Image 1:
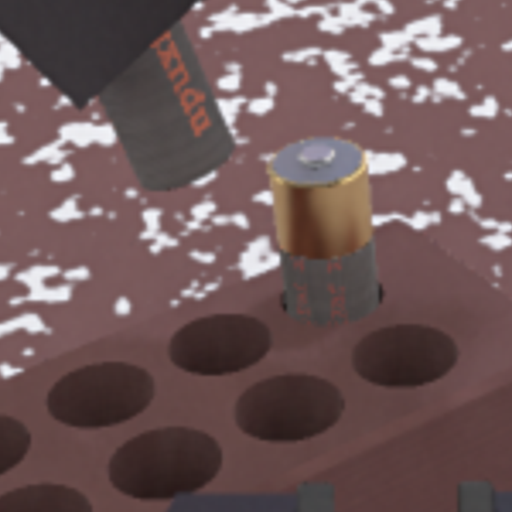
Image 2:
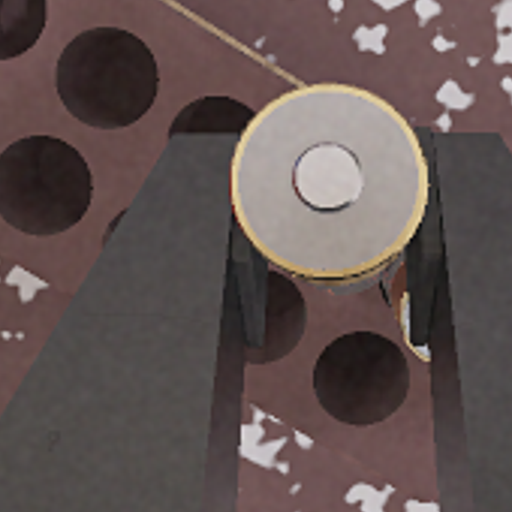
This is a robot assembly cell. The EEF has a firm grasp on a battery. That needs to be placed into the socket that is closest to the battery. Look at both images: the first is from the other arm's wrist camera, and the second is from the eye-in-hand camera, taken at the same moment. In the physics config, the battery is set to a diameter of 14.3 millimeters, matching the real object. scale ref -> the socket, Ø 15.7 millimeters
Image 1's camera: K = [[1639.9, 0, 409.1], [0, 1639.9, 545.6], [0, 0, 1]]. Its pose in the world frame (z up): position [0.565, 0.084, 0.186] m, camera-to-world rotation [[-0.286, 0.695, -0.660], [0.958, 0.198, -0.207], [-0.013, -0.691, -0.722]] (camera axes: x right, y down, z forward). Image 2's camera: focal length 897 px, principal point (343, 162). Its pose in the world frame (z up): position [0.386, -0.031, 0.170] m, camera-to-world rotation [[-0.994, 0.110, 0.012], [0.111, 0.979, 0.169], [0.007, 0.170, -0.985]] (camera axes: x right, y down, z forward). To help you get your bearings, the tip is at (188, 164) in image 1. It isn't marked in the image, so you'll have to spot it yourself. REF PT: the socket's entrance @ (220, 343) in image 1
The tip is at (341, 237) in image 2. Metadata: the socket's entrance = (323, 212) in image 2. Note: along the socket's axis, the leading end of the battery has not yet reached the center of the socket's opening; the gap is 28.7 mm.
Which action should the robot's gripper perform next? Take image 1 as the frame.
Swing the battery's tail end 15 degrees to the right and 5 degrees nearer to the camera, pivoting on its tip. Move the battery 0.0019 m nearer to the camera. Then push it straight in.
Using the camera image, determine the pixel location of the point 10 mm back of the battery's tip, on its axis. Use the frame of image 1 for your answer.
(157, 99)
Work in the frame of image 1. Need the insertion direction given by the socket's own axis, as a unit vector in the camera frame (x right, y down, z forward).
[0.06, 0.74, 0.67]
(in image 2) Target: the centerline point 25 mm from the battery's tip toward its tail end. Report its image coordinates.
(336, 216)
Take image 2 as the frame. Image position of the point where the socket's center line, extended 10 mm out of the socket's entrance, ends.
(325, 223)
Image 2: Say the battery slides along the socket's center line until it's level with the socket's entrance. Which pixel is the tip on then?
(332, 204)
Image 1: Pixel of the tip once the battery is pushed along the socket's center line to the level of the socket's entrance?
(217, 336)
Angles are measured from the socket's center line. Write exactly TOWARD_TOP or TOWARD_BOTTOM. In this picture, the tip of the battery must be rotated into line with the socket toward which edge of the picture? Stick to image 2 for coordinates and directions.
TOWARD_TOP
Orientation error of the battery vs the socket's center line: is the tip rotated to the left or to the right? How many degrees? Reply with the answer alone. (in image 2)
4 degrees right
